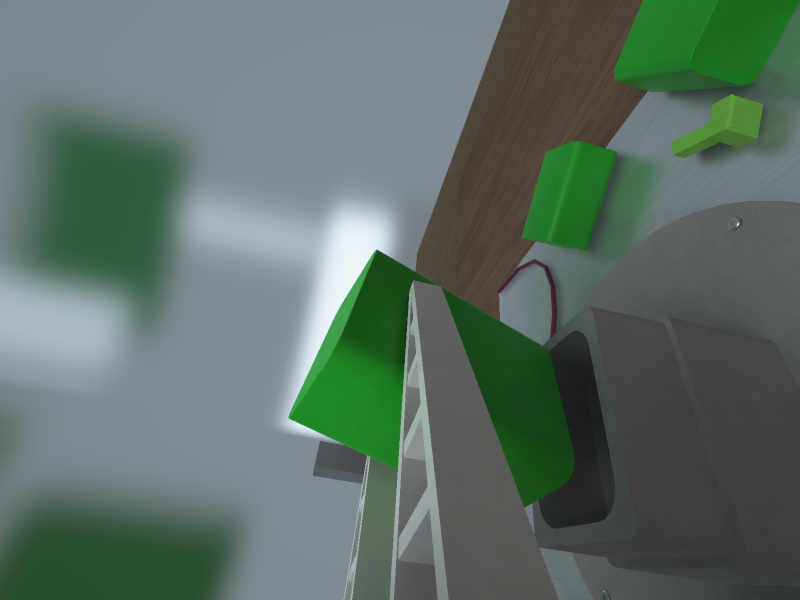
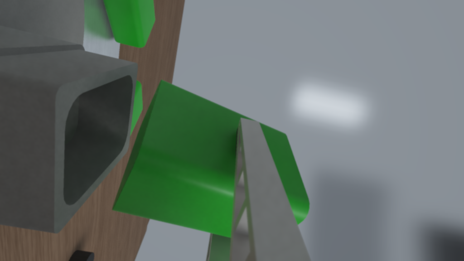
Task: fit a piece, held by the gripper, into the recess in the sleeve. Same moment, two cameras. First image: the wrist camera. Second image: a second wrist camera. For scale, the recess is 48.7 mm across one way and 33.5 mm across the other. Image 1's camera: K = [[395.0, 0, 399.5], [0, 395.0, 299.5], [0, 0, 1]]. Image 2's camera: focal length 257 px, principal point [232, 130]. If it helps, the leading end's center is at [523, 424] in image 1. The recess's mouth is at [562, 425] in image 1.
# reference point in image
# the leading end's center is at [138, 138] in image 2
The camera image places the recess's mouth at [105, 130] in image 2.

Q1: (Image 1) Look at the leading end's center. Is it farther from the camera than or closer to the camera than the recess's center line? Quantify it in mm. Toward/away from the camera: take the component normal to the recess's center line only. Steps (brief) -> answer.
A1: Image 1: leading end at [523, 424], recess at [562, 425]
Image 2: leading end at [138, 138], recess at [105, 130]
Let g be the gap along the axis, d the offset away from image 1's camera, and s the offset downward in image 1
s ≈ 1.7 mm
In image 1 it looks 9.9 mm out along the axis: 0.86 g + 0.51 d = 9.9
In image 2 it looks 0.3 mm across the axis (down is positive): -1.0 d + 0.05 s = 0.3
Solving: g = 11.6 mm, d = -0.2 mm
Answer: Closer, 0.2 mm

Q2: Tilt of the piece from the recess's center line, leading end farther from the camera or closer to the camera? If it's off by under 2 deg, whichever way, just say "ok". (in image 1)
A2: Farther

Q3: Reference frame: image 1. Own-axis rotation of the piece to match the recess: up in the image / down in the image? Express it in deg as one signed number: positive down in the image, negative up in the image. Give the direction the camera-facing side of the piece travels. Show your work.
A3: Across its leading end, its midline runs from [490, 448] to [560, 396]
Matched to the recess, that would run from [491, 435] to [561, 411]
So it's rolled about 18° up in the image
Answer: 18

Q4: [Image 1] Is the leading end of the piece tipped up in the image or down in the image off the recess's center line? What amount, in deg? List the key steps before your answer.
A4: Leading end at [523, 424]
50 mm back along its center line: [361, 339]
If it were straight, that would be at [341, 390]
The difference has a component of 52.8 px up in the image
At about 4.01 px/mm, that's 52.8 / 4.01 = 13.2 mm
Its tail end leans asin(13.2 / 50) = 15° that way, so its leading end points down in the image
Answer: Down, 15 deg
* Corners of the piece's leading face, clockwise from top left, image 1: [487, 392], [546, 340], [580, 476], [494, 525]
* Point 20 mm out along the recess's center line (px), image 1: [494, 412]
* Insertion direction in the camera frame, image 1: [0.97, 0.21, 0.11]
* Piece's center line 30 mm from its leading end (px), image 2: [217, 164]
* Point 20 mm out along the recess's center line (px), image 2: [164, 142]
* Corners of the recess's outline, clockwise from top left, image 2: [65, 99], [134, 72], [126, 146], [62, 217]
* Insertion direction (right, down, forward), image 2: [-0.97, -0.21, -0.11]
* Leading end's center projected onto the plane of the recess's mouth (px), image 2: [103, 130]
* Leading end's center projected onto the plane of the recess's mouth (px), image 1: [562, 431]

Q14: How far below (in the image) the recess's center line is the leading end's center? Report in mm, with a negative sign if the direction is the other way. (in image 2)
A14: 0.3

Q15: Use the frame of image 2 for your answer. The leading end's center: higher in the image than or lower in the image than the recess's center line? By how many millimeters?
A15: Lower, 0.3 mm
